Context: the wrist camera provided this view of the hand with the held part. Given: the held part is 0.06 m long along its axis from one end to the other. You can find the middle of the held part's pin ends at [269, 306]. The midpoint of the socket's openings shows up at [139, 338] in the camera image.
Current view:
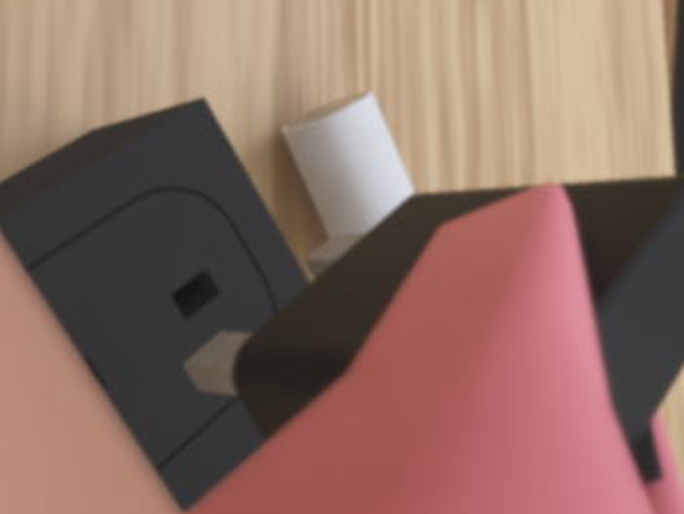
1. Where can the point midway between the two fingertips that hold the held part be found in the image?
[544, 302]

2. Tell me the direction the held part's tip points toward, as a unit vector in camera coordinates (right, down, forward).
[-0.78, 0.10, 0.61]

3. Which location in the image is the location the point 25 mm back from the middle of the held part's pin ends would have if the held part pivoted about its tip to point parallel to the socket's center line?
[391, 303]

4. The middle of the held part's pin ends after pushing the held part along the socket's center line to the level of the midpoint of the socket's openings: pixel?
[156, 309]

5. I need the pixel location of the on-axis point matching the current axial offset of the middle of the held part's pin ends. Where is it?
[250, 340]

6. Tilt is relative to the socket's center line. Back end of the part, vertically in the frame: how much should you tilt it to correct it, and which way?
2°, up

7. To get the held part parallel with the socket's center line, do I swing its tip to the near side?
no

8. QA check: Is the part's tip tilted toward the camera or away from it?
The tip is tilted 4° toward the camera.

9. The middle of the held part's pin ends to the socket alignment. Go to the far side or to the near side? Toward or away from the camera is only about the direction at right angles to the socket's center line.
near side

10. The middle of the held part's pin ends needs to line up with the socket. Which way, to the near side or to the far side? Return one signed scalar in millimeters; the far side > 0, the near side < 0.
-2.5
